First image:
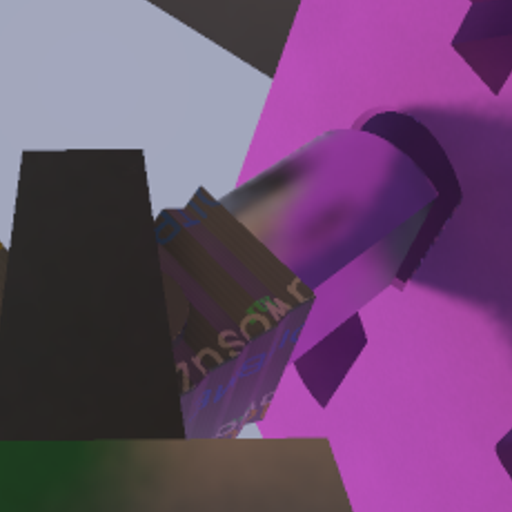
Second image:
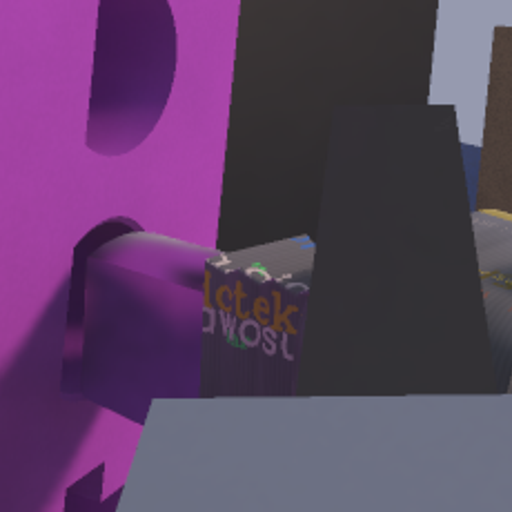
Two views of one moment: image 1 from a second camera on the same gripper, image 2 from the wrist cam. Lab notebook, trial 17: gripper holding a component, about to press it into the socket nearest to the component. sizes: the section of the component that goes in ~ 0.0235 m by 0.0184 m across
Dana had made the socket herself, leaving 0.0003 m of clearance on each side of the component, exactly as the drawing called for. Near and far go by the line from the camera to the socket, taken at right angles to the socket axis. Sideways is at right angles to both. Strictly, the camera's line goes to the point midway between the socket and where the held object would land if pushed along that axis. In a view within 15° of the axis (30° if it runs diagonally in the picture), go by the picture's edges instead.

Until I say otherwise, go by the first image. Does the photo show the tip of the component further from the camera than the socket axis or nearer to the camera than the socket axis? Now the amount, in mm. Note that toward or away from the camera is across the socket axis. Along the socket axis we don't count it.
Nearer, 0.3 mm
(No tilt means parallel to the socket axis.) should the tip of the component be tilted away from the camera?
no
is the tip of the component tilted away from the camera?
yes
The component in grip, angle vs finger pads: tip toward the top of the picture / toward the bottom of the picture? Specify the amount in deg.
Up, 11 degrees
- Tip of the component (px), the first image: (376,205)
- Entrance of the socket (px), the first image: (397,201)
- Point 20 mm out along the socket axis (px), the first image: (266,230)
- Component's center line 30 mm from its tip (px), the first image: (211,324)
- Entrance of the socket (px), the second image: (102,306)
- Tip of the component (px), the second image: (123,313)
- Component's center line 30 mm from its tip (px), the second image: (274,369)
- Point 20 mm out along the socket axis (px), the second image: (226,334)
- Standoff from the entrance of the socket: 3.6 mm
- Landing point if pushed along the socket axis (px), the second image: (101,308)
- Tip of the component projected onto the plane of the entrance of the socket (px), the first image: (398,200)
